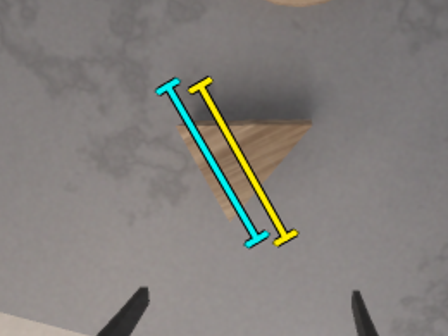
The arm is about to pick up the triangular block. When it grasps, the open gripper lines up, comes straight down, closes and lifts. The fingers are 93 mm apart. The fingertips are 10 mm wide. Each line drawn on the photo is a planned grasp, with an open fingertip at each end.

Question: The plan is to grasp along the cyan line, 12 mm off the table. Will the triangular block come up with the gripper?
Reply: Yes.
